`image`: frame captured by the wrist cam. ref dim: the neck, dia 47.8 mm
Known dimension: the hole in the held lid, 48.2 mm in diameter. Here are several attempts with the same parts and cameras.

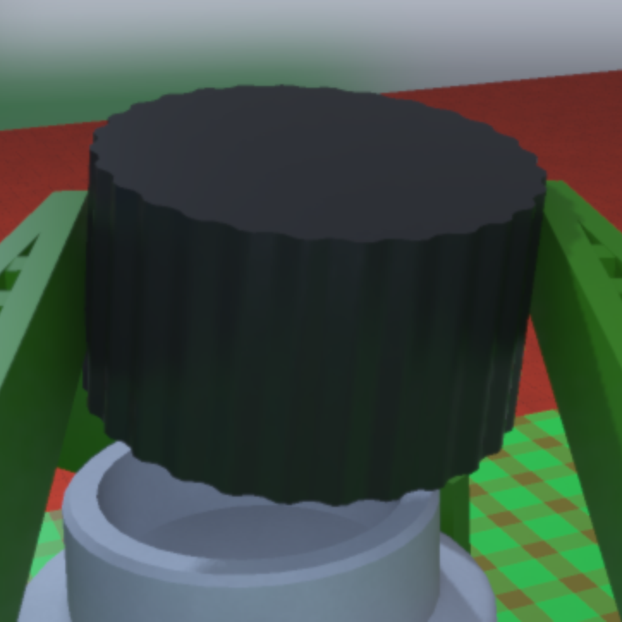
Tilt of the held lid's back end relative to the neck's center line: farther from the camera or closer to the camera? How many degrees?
7° closer

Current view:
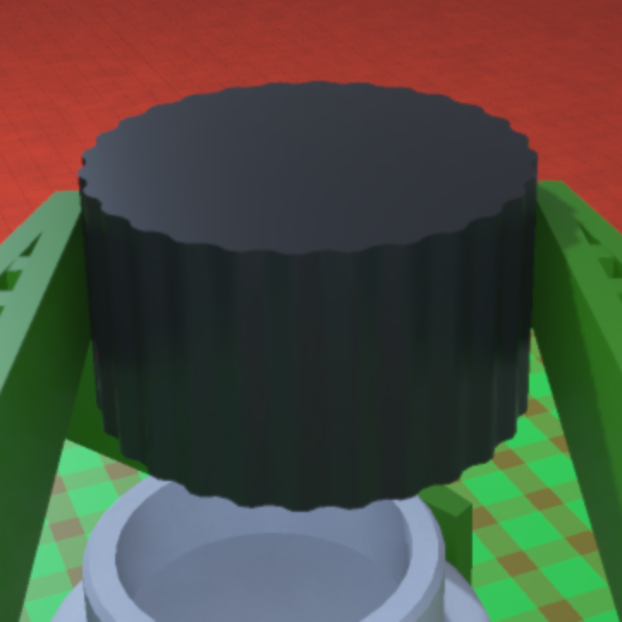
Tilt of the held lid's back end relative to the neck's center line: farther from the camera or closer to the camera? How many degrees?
0°

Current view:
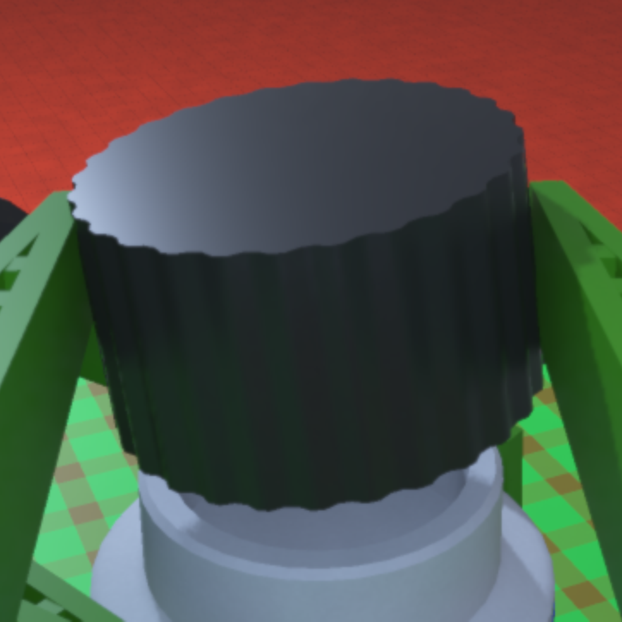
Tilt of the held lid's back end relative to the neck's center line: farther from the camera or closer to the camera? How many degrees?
0°

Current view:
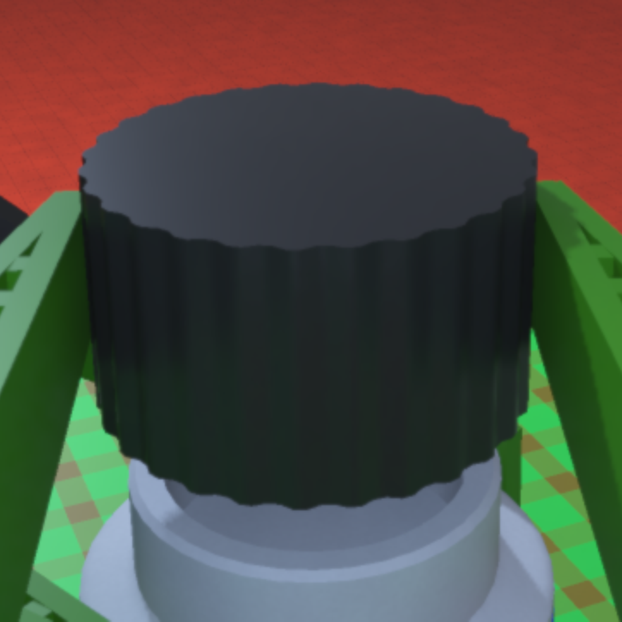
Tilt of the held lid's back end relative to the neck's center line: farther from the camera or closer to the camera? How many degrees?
0°

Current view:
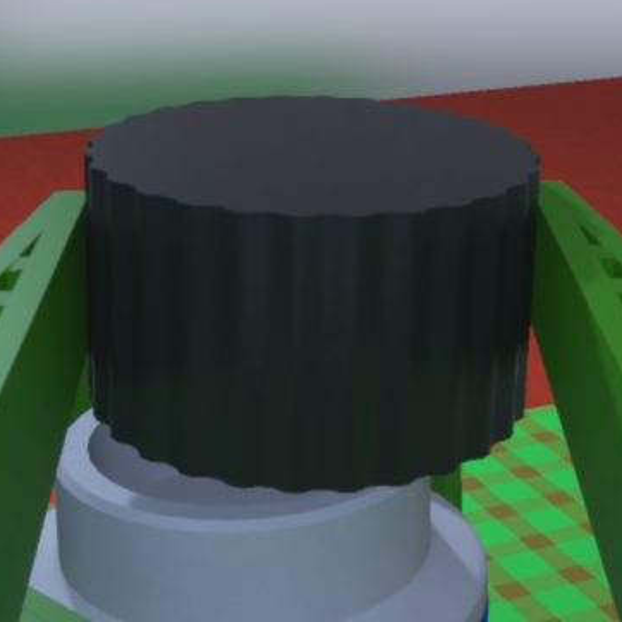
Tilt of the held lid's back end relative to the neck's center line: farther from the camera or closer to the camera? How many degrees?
3° closer

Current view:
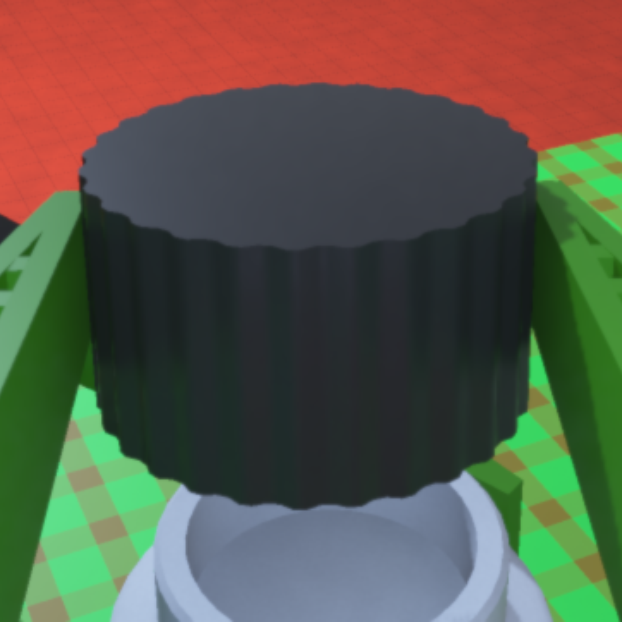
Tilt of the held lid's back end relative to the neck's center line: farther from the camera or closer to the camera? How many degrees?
7° farther

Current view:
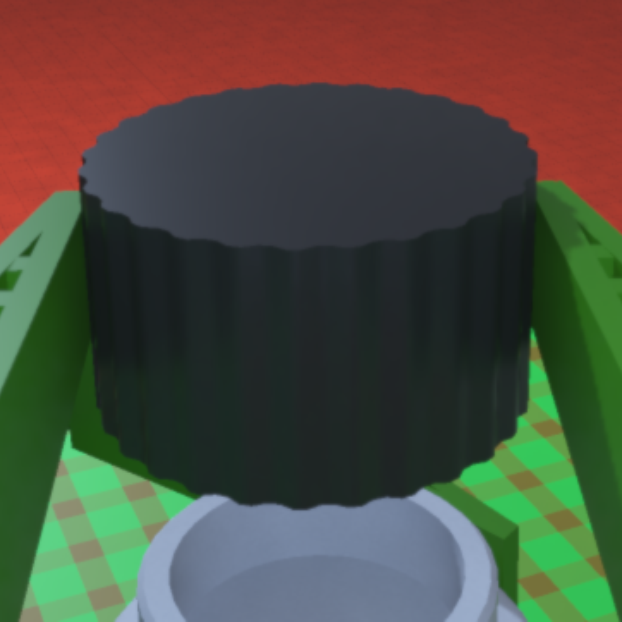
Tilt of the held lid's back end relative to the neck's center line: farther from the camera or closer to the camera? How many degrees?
0°

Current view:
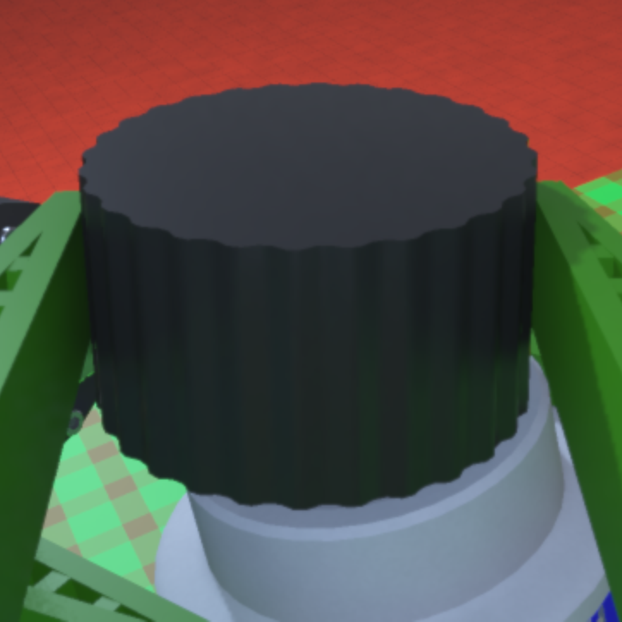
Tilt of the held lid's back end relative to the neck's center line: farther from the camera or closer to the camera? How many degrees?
0°
